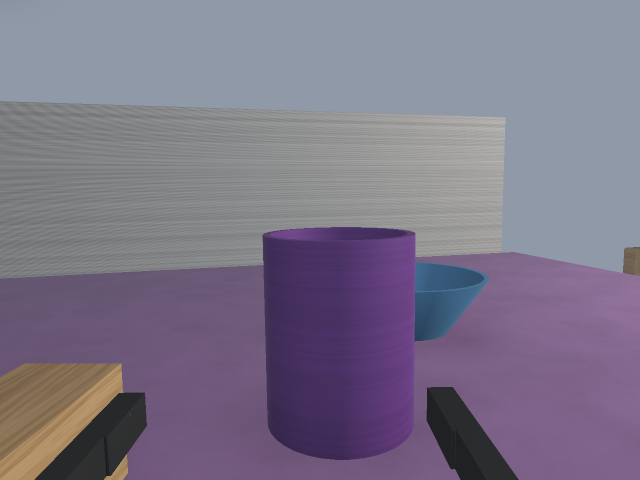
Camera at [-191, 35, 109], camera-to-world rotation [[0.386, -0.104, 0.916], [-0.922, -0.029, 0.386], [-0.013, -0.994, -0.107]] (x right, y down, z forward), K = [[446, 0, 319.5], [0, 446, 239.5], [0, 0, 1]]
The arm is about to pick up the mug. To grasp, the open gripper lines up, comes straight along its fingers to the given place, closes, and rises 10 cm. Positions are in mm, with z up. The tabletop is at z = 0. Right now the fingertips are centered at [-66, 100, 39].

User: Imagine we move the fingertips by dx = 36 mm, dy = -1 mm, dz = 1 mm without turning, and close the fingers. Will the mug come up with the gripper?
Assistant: No.

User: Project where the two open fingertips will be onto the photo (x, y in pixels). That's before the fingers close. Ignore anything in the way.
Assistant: [214, 365] and [443, 361]

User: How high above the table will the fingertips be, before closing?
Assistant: 41 mm

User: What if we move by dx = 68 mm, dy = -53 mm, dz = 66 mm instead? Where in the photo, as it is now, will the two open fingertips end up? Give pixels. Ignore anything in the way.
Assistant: [364, 200] and [589, 197]

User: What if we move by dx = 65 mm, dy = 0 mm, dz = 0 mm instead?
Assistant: [251, 345] and [450, 341]
